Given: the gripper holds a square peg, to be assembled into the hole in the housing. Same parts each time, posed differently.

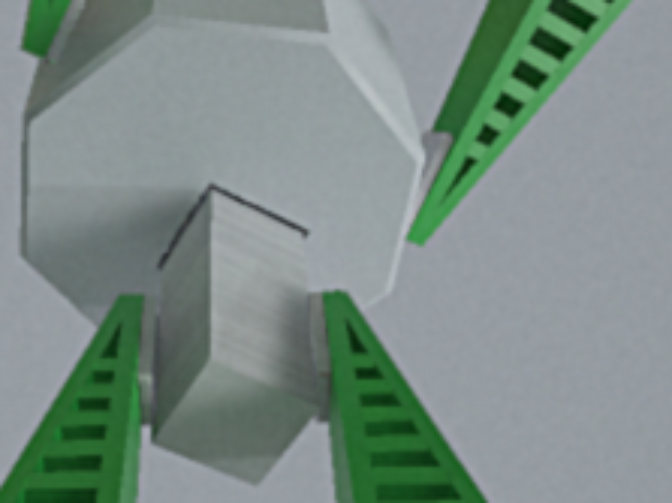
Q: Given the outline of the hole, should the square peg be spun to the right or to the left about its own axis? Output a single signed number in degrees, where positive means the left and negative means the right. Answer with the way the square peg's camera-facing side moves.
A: 0

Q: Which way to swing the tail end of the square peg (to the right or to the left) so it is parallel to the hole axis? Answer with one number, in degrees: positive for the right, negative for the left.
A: 0

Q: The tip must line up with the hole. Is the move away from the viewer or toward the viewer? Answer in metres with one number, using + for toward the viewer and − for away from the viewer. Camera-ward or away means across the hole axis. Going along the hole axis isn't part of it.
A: 0.000

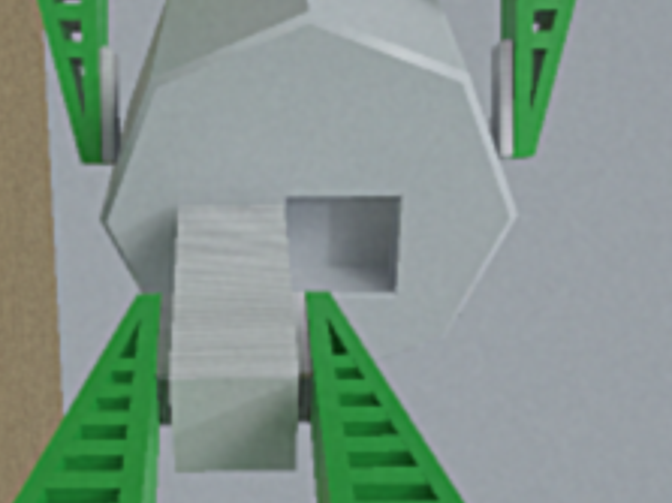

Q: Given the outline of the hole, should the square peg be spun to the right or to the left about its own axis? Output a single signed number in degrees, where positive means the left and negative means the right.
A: 1

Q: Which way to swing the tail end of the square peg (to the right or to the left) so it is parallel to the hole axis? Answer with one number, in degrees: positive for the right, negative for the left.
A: -2

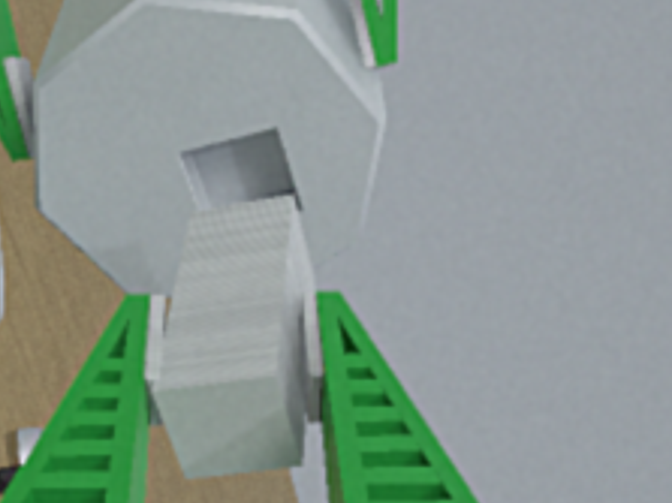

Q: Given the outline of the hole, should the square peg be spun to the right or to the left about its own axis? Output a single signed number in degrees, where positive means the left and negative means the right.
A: 3

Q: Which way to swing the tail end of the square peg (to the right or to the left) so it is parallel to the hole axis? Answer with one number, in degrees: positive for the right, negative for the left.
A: 4

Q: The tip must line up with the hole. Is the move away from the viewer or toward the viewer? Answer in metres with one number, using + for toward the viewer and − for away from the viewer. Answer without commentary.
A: -0.004

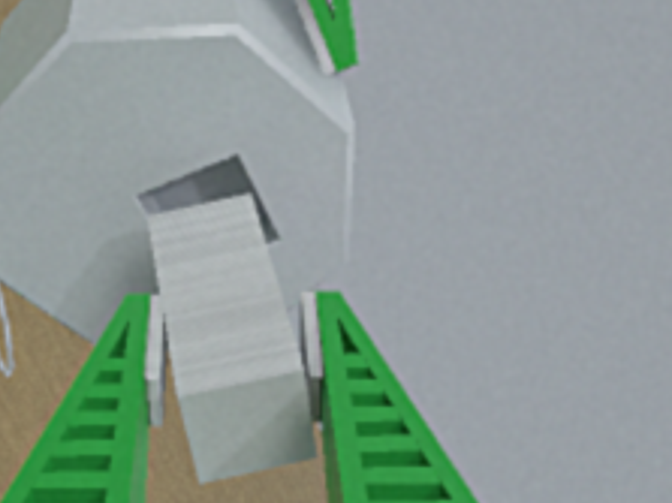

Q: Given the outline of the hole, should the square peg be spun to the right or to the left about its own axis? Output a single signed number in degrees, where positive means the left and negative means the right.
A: 15

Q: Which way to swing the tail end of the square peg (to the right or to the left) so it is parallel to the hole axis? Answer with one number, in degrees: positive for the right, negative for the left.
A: -6

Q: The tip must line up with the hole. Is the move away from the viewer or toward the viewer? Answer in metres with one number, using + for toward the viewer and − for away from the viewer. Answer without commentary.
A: 0.000

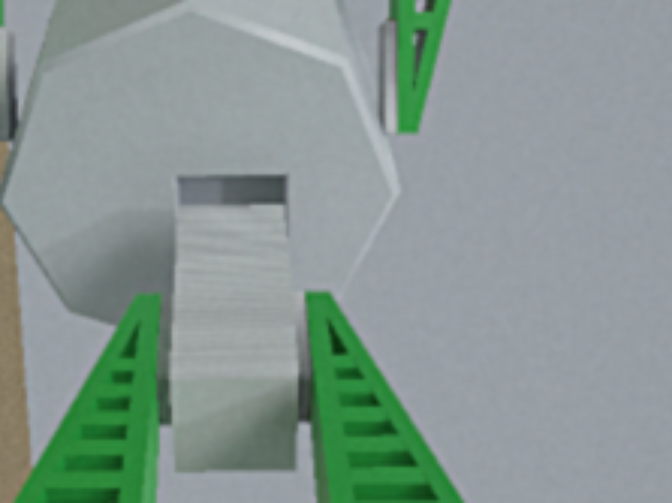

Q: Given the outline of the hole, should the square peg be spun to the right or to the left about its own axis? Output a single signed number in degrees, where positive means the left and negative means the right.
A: 0

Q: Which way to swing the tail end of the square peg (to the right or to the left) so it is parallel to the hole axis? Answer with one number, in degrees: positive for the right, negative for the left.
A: 0

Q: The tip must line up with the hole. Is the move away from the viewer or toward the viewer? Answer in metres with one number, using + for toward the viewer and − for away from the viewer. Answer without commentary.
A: 0.000

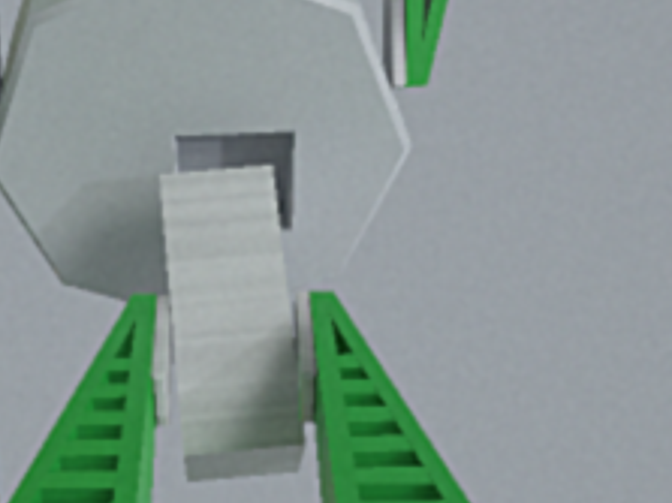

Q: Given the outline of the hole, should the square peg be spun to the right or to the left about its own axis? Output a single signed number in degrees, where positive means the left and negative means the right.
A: -1

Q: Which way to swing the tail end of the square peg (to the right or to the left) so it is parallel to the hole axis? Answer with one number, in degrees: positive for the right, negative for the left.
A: 0

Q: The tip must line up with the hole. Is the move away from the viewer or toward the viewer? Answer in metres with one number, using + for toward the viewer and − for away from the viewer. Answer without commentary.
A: -0.001

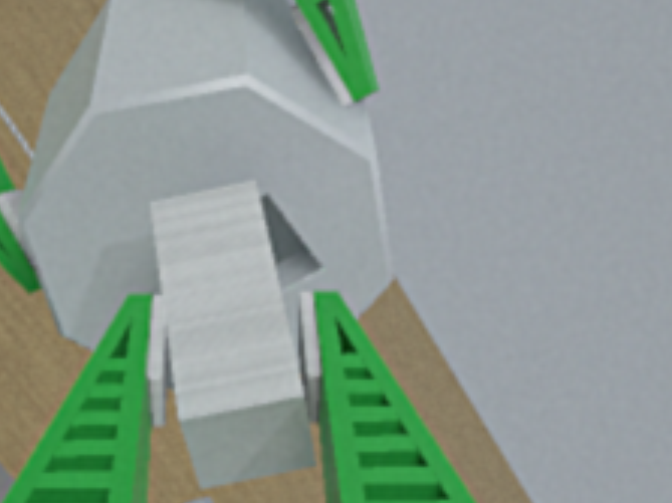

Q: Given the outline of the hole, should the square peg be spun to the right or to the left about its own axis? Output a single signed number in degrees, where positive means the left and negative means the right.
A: 24

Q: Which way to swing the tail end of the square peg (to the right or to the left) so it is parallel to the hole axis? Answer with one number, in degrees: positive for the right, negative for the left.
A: -7

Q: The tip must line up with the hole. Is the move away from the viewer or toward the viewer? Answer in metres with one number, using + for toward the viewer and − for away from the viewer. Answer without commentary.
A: -0.012

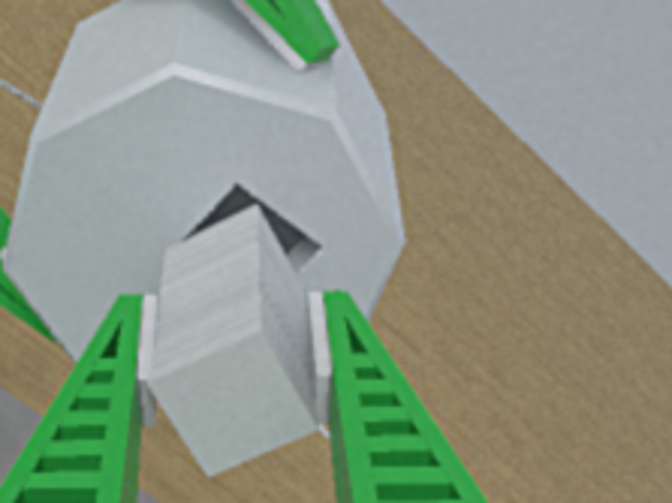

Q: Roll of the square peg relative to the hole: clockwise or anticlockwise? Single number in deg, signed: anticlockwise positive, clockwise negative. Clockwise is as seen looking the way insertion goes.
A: -23

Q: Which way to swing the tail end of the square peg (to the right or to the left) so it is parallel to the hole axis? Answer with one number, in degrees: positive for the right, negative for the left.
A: -2

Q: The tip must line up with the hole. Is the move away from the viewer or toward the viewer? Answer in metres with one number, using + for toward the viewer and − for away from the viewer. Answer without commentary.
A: 0.002
